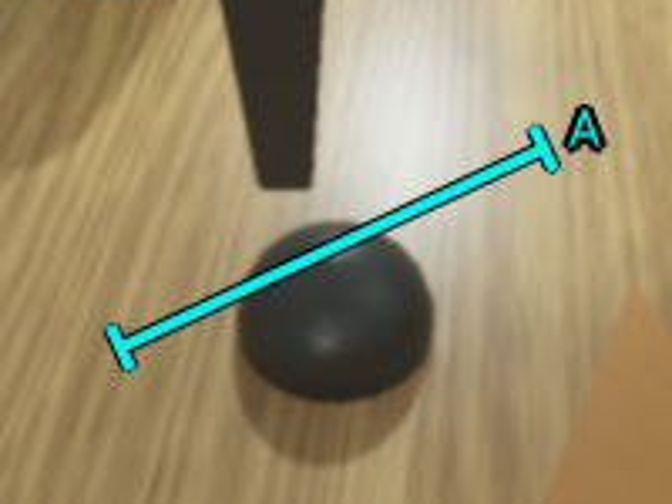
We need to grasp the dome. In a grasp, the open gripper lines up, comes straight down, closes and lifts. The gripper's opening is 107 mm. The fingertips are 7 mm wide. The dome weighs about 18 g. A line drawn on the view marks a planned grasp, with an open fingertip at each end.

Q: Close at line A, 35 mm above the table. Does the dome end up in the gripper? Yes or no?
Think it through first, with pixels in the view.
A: Open fingertips: (120, 347) and (543, 148)
Way in: clear.
Between the pads: nothing. They close 11 mm short of it.
Answer: No
